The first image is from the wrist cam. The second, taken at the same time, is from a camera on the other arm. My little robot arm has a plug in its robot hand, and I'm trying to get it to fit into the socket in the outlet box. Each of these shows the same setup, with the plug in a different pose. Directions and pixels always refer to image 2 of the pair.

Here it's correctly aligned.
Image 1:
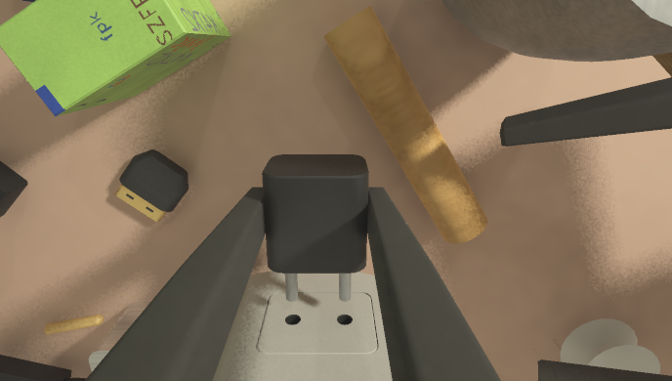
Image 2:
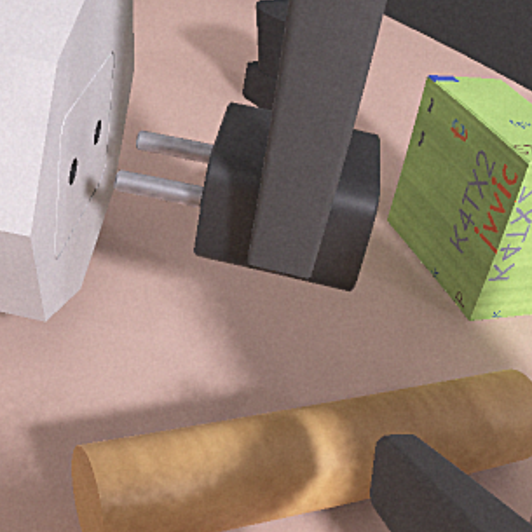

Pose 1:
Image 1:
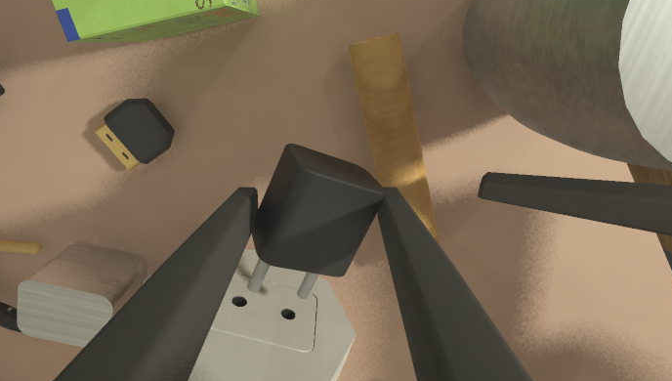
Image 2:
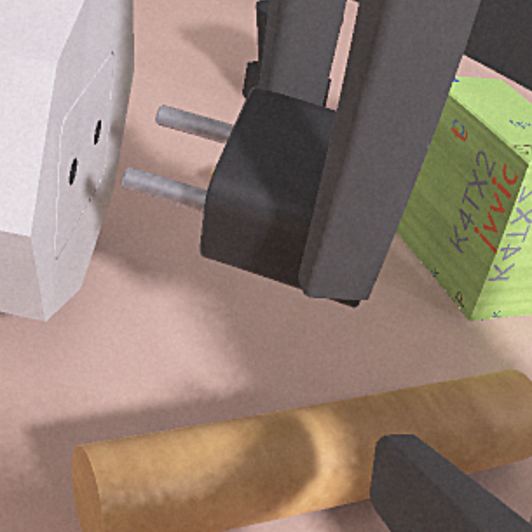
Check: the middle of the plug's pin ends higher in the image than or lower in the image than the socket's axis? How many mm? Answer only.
Higher, 3 mm
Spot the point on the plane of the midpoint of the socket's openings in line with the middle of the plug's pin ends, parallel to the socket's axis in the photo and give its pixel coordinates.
[83, 133]
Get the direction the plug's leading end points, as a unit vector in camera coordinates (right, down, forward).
[-0.91, -0.33, 0.23]

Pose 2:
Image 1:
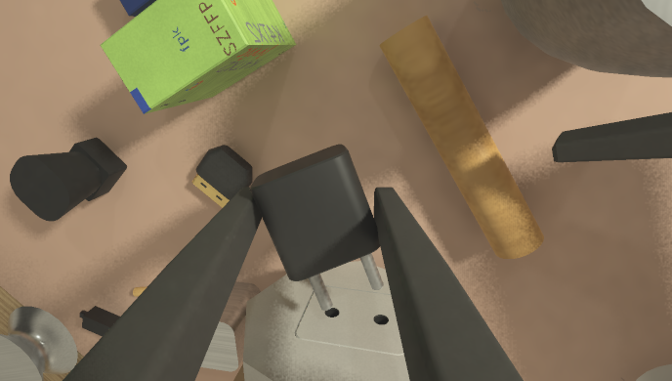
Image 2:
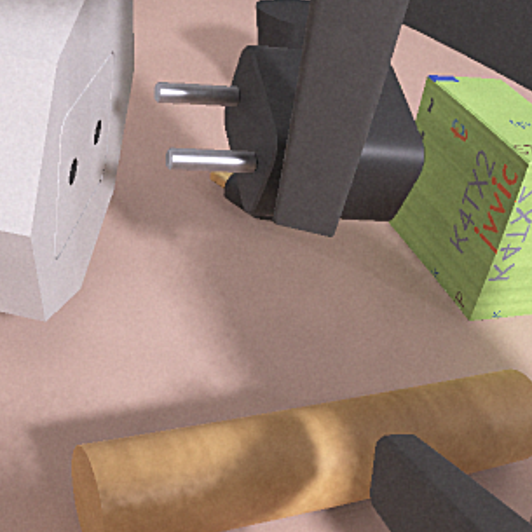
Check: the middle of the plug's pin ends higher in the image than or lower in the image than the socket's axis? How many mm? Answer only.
Higher, 8 mm
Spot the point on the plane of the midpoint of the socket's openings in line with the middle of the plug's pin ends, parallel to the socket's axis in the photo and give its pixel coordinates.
[88, 110]
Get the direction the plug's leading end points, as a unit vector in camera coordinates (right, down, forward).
[-0.99, 0.01, -0.11]

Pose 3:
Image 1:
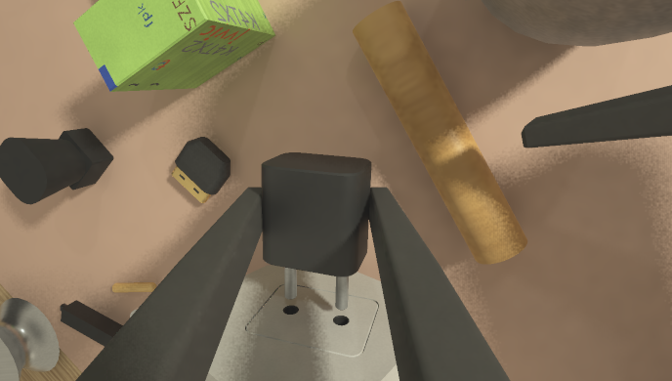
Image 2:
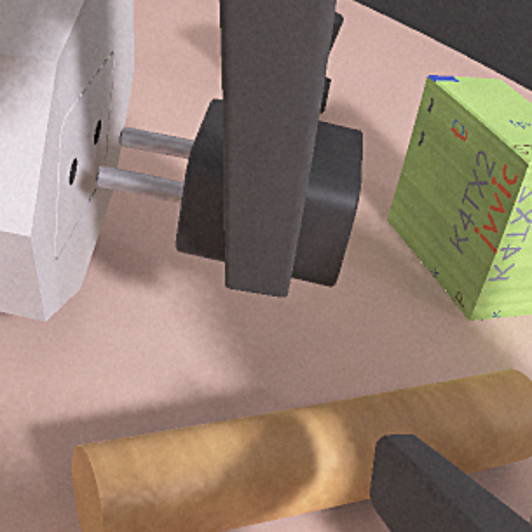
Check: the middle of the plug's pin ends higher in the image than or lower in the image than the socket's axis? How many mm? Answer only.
0 mm
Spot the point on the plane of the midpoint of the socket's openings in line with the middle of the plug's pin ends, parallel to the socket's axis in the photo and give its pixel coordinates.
[86, 150]
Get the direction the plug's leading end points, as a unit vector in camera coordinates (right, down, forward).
[-0.96, -0.23, 0.18]

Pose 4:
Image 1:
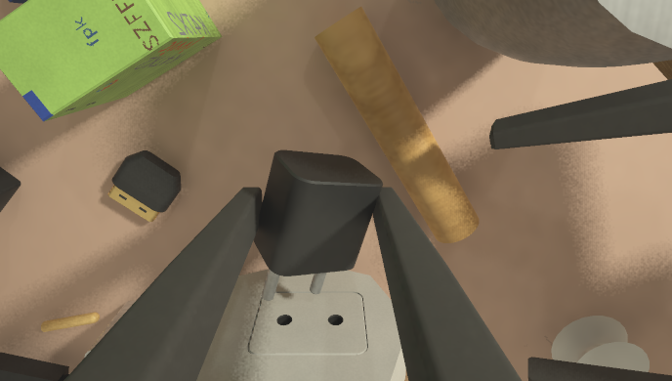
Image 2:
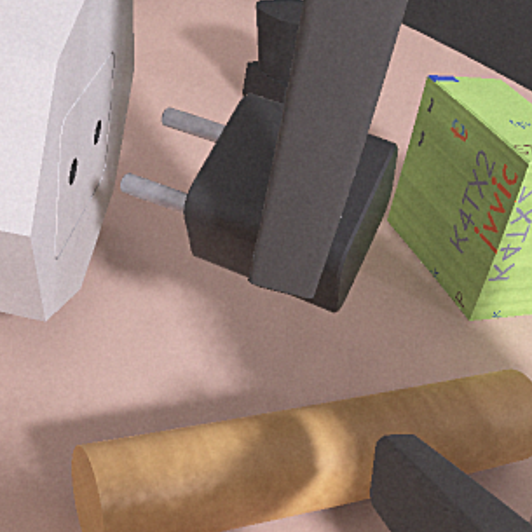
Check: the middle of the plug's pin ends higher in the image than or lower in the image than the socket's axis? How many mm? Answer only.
Higher, 3 mm
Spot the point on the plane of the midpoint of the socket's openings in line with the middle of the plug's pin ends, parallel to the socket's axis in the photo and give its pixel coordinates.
[93, 138]
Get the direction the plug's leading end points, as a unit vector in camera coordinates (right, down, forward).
[-0.84, -0.40, 0.37]
